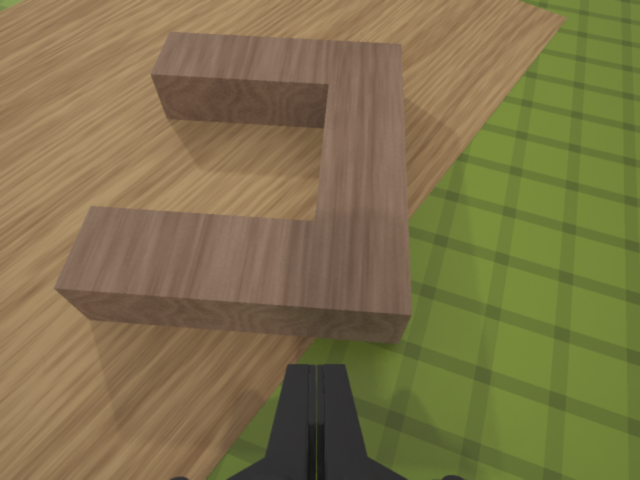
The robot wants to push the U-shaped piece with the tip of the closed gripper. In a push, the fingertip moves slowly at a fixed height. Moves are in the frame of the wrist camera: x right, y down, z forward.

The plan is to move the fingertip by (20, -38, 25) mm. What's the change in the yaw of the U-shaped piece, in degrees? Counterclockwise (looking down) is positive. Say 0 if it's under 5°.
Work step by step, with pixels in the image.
The push goes from (316, 392) to (381, 245).
In the image, it goes mostly up.
The center of mass is at (289, 165). Projected to the push's height, it's at (288, 150).
The push's line passes right of the center of mass.
Pushing up, right of the center of mass, turns it counterclockwise.
Answer: 12

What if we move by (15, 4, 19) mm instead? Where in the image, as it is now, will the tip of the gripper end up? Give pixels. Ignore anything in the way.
(365, 382)
